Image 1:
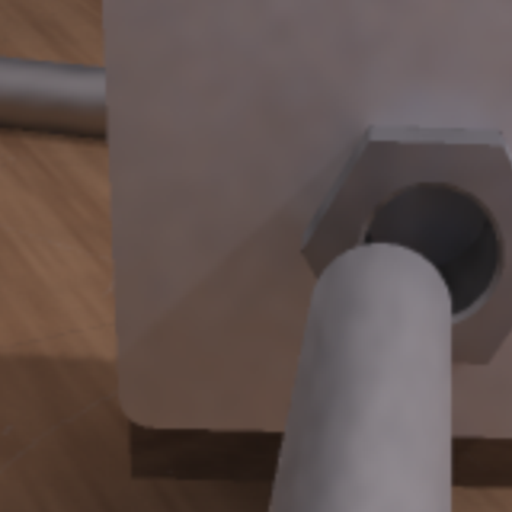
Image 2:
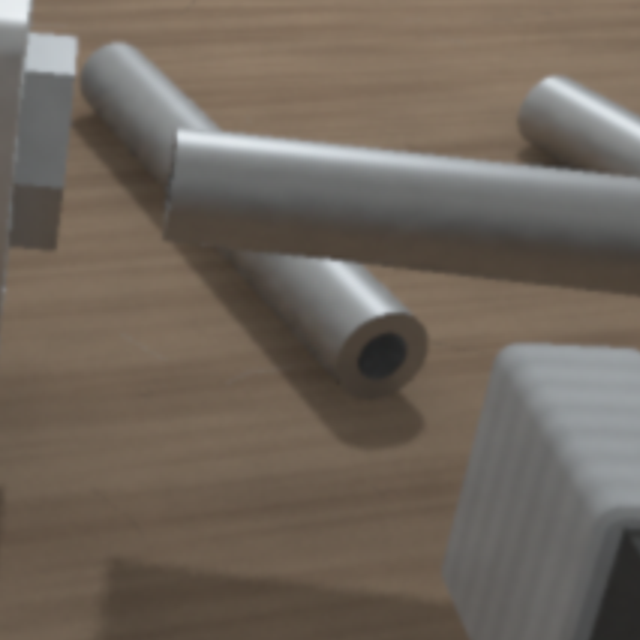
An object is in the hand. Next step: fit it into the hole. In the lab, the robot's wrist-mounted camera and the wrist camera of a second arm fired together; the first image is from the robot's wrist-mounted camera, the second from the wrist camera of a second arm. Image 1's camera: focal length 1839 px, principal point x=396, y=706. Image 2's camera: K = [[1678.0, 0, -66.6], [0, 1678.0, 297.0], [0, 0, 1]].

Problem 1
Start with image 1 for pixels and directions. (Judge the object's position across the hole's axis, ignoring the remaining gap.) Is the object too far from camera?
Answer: Yes
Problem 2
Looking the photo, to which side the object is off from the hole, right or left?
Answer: Left
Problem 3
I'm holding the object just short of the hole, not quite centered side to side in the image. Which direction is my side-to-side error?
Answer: Leftward.
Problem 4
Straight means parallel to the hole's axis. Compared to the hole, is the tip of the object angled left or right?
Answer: Right.
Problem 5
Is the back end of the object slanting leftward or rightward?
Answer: It slants leftward.
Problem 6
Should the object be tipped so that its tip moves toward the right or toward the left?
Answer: Its tip should move toward the left.
